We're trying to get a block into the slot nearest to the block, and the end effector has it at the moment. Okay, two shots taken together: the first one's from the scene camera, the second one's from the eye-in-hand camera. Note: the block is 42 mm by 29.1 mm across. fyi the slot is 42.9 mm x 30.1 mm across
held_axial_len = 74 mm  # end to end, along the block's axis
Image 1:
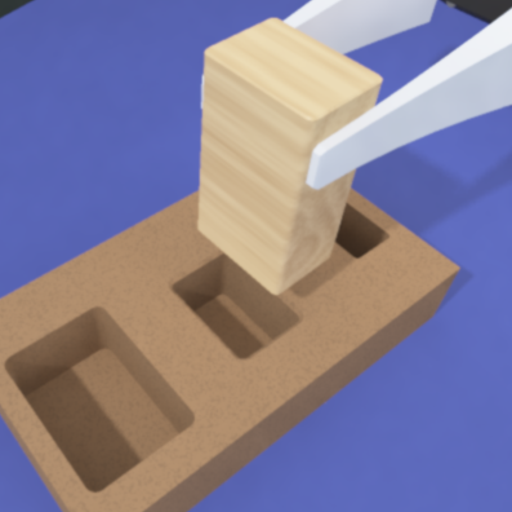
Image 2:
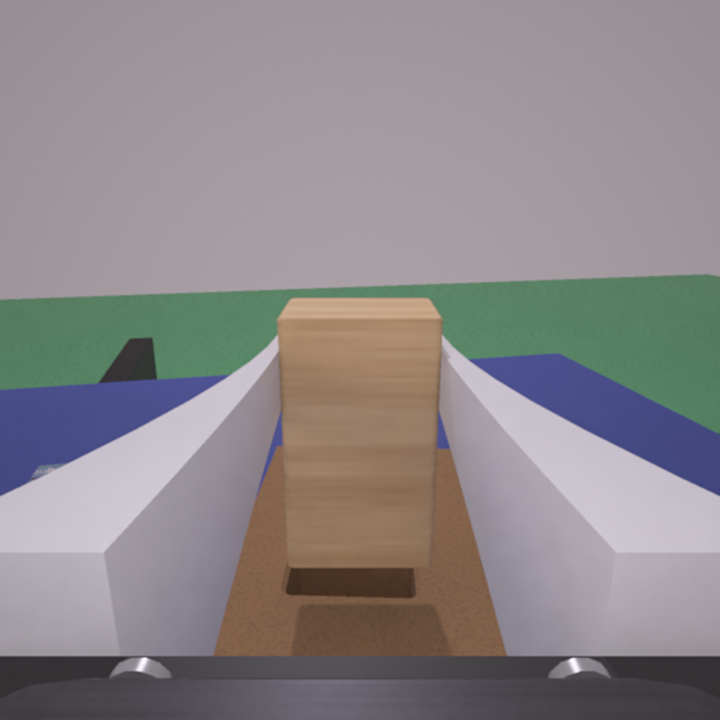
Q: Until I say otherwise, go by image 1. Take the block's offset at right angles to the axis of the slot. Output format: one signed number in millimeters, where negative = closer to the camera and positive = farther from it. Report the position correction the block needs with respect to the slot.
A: -12.9
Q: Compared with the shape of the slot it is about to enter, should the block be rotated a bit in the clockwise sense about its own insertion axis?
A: Yes
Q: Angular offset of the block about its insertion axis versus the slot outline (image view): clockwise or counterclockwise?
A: counterclockwise
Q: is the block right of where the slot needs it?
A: yes
